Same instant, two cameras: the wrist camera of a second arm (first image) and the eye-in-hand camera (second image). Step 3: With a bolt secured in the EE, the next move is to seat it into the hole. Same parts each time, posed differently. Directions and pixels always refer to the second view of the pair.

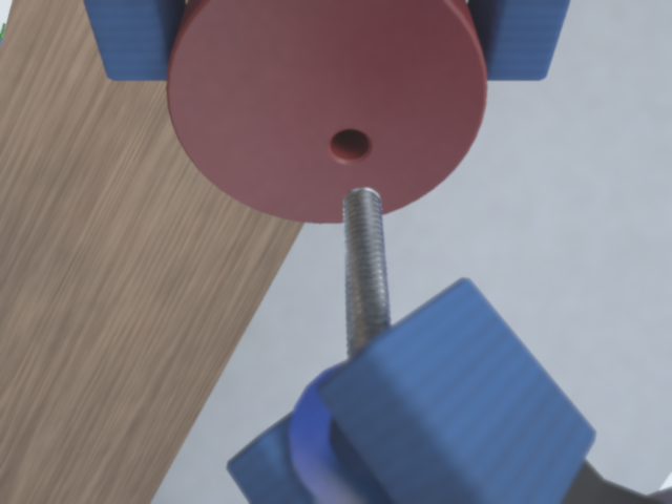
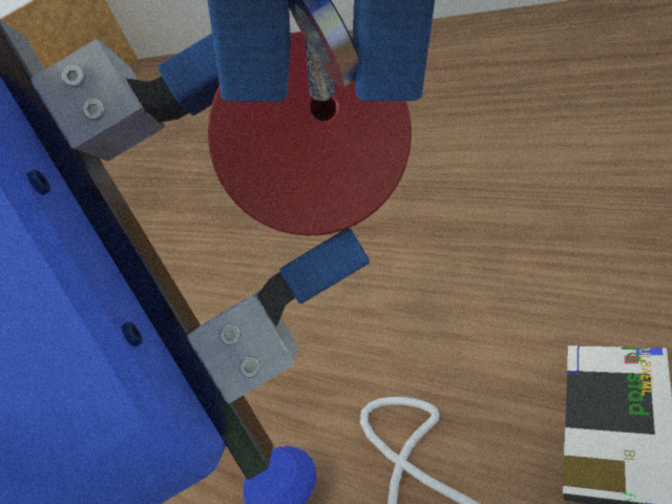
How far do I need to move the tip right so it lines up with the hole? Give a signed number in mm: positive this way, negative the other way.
0.3
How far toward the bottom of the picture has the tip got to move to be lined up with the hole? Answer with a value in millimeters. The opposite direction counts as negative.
1.4
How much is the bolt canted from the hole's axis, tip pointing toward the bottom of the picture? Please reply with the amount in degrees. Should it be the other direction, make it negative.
0.0
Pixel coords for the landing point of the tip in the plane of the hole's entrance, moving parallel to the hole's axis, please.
(322, 100)

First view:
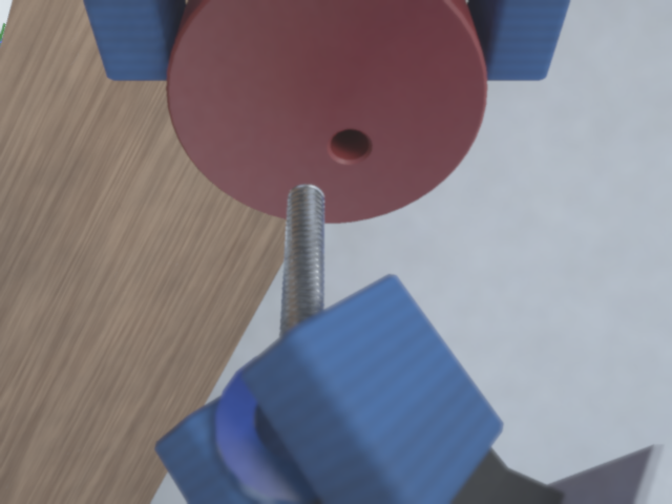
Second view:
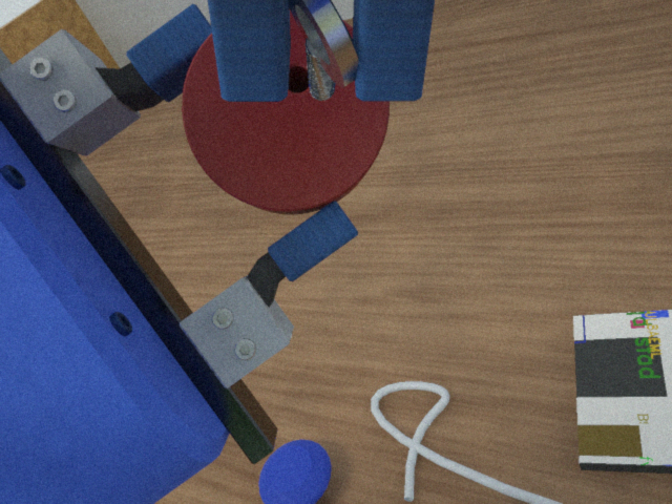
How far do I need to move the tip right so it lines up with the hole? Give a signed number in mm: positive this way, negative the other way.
-5.1
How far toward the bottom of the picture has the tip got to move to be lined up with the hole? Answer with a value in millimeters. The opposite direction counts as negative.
-3.7
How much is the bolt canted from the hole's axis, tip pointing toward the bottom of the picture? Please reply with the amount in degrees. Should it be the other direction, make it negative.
0.0
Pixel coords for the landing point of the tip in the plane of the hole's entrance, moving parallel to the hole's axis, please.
(322, 97)

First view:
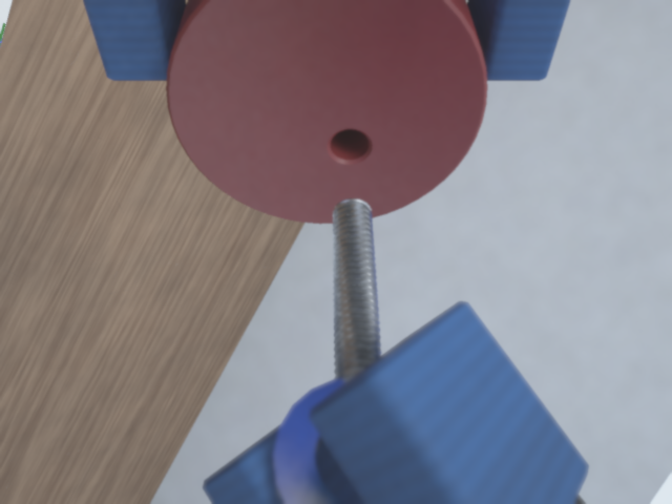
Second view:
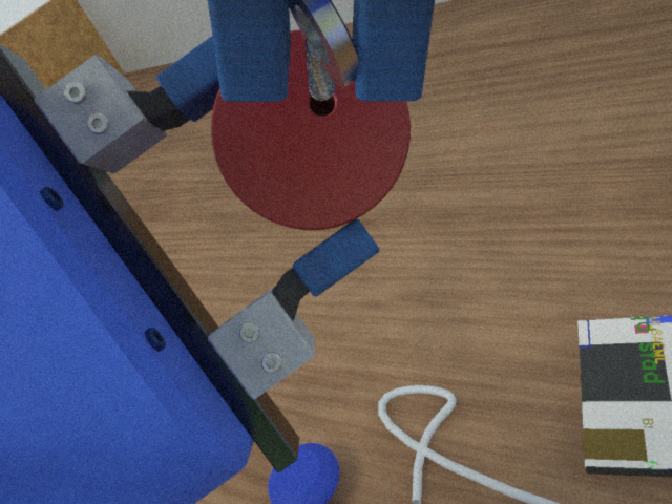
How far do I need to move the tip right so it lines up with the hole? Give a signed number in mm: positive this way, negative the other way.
0.0
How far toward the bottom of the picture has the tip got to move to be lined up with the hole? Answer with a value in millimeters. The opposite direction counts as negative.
0.0
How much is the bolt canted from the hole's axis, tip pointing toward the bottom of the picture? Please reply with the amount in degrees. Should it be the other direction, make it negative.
0.0
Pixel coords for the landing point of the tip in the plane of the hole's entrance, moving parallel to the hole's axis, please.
(322, 102)
